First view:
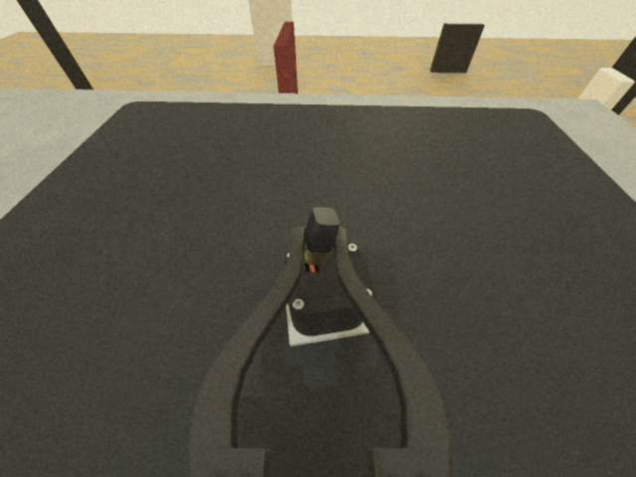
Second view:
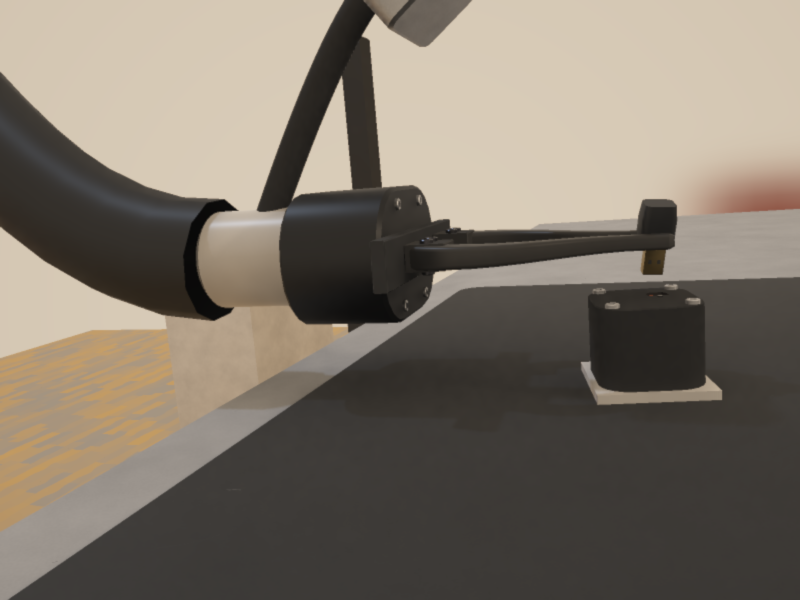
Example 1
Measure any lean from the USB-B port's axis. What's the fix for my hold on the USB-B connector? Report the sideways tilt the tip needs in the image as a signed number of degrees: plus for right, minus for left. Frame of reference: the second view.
7.8°
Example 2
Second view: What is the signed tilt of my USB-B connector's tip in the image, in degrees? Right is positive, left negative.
-7.8°
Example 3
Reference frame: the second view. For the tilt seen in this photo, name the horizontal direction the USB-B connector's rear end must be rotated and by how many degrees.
Left, 7.8°
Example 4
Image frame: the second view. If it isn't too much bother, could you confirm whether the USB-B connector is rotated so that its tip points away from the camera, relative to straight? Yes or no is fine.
Yes
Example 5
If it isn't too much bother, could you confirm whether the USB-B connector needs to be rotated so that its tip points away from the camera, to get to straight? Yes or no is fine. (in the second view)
No
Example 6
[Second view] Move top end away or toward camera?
away
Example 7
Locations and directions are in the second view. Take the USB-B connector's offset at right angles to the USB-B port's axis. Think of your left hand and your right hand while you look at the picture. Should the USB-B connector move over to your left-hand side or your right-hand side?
It should move over to the right-hand side.
